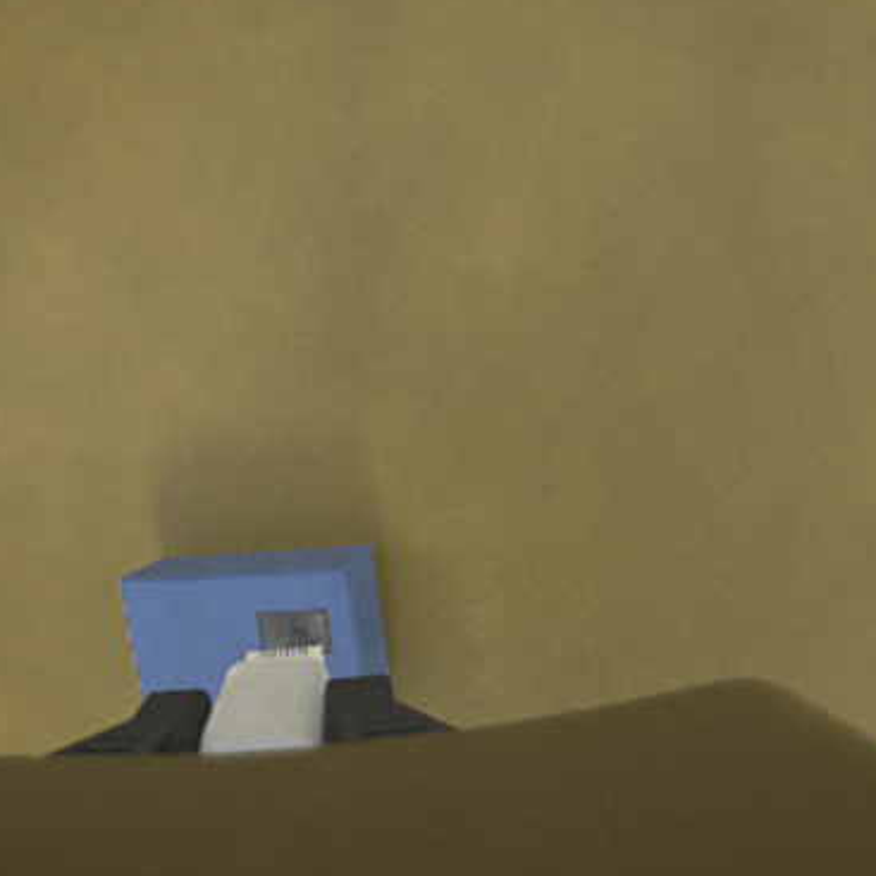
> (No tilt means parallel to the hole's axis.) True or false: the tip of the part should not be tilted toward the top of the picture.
False
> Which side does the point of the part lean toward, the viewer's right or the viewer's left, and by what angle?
The viewer's left, 14°
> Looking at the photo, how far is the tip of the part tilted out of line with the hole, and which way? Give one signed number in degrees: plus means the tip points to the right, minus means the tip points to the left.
-14°
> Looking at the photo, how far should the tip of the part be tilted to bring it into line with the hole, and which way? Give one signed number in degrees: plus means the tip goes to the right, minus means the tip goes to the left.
14°
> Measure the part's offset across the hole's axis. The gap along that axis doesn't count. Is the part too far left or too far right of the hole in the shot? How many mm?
Right, 5 mm
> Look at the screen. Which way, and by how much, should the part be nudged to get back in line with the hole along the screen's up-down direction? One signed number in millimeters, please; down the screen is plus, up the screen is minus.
+1 mm
